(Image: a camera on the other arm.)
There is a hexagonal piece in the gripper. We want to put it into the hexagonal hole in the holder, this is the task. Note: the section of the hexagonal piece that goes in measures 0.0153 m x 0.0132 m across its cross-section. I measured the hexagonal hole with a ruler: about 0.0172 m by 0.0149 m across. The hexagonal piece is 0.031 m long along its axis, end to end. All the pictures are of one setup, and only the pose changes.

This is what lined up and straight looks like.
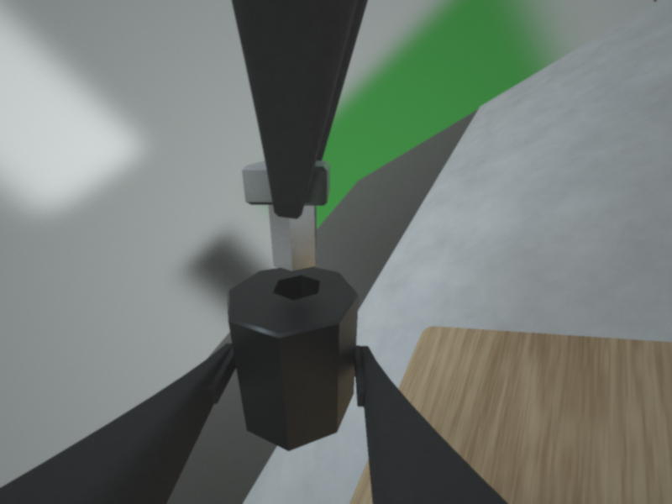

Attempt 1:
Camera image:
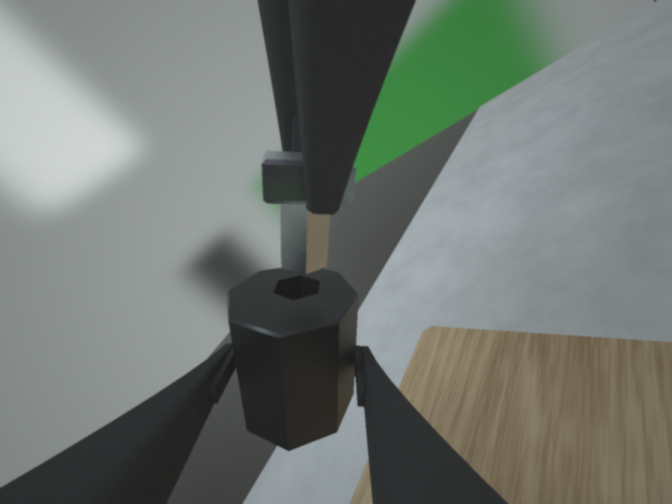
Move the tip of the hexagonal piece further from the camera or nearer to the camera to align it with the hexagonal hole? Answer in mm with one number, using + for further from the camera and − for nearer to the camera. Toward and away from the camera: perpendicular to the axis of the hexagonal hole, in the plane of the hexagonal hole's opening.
6.1
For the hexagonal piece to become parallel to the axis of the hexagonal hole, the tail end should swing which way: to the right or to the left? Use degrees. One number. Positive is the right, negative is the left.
-3.0
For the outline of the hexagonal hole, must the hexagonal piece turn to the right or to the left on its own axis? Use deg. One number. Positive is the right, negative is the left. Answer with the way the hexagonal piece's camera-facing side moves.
-13.2
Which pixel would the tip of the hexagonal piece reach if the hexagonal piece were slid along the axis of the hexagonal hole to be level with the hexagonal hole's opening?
(304, 295)

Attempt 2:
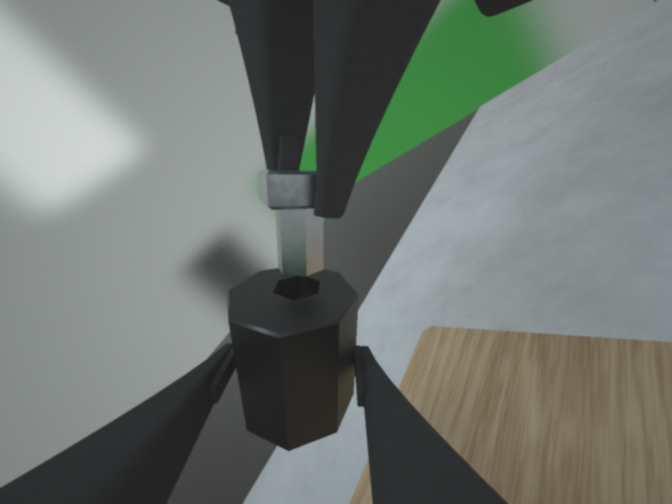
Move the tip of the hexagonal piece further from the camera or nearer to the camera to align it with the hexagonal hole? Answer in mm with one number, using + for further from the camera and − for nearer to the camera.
1.1
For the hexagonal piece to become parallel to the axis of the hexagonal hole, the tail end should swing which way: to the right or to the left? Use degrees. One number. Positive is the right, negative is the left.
-1.1
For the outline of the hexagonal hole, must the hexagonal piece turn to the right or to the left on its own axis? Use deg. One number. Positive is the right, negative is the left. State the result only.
-22.2
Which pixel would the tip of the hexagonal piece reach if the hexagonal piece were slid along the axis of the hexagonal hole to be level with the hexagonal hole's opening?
(301, 287)

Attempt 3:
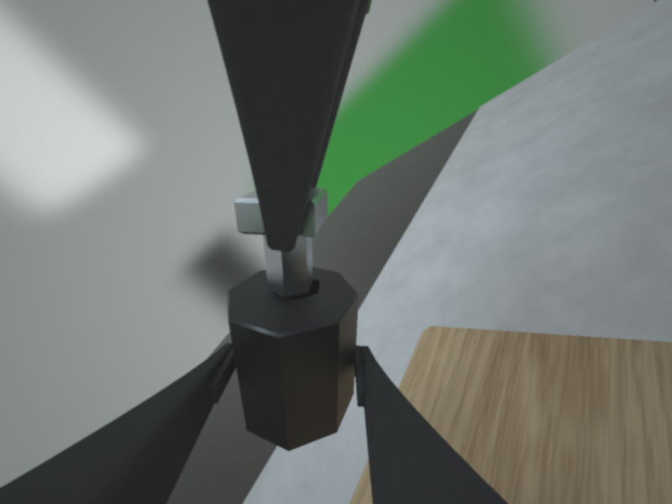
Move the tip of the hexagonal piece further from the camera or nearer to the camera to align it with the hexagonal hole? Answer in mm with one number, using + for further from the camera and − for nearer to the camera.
1.2
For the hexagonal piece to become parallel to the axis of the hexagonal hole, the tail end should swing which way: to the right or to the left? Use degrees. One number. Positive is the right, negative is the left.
0.0
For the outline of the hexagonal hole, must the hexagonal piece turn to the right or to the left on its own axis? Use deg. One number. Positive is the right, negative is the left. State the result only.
6.2
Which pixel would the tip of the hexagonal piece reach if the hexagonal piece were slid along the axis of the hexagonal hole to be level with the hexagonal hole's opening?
(291, 288)

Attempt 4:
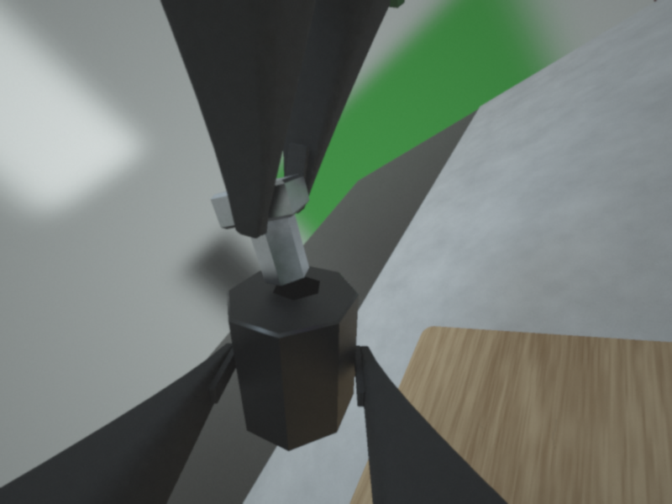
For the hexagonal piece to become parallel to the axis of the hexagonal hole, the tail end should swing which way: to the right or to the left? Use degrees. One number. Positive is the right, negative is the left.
11.9
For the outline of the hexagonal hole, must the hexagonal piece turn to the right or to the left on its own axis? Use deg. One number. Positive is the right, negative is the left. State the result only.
5.6
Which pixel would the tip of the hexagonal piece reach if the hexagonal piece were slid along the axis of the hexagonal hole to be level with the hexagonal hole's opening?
(288, 286)

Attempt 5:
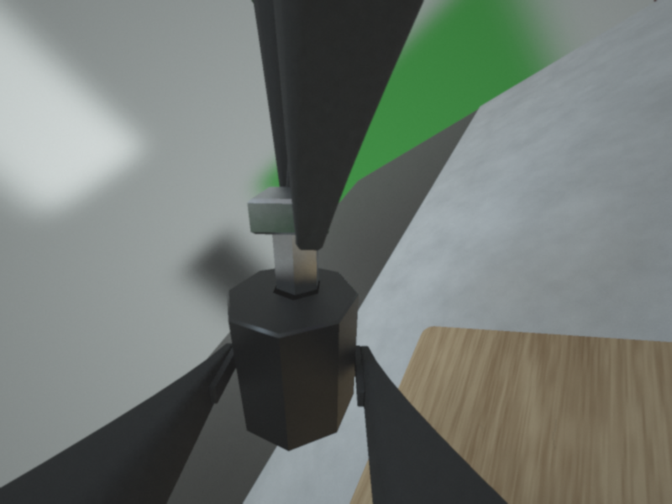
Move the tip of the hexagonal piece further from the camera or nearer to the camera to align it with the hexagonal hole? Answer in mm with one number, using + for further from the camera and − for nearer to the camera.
-0.1
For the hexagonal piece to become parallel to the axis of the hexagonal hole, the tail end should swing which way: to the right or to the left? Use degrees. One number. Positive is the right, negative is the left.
0.0
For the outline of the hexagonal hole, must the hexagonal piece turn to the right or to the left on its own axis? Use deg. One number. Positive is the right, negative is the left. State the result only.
0.0
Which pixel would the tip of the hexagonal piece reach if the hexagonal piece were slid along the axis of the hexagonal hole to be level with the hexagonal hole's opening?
(298, 286)

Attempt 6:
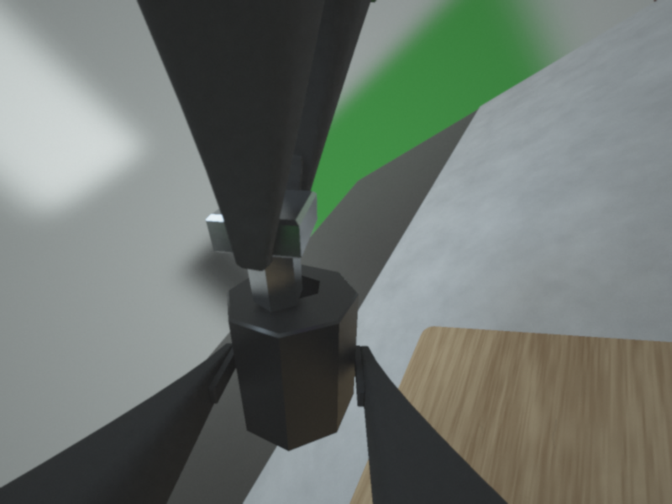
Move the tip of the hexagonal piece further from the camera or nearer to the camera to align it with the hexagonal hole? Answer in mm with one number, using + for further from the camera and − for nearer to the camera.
7.2
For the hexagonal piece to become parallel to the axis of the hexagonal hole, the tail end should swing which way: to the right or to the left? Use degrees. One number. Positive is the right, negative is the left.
1.5
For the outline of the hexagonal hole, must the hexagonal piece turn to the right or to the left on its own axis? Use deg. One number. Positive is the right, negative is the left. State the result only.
5.6
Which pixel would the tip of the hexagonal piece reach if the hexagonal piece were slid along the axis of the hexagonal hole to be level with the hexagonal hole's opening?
(279, 299)

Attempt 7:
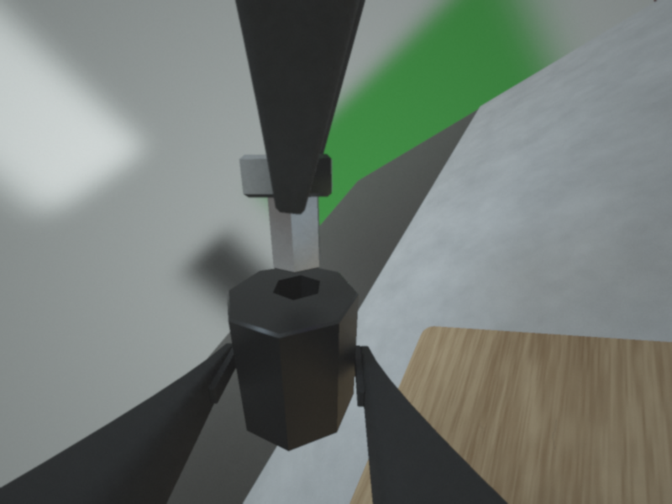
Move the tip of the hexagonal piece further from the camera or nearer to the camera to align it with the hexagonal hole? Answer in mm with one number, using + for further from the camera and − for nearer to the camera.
6.6
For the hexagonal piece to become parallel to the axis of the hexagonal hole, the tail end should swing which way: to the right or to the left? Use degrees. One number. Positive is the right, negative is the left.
0.6
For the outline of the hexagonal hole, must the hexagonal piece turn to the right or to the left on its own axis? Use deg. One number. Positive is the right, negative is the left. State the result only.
-1.2
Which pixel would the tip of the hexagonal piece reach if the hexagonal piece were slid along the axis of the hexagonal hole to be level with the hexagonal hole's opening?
(299, 296)
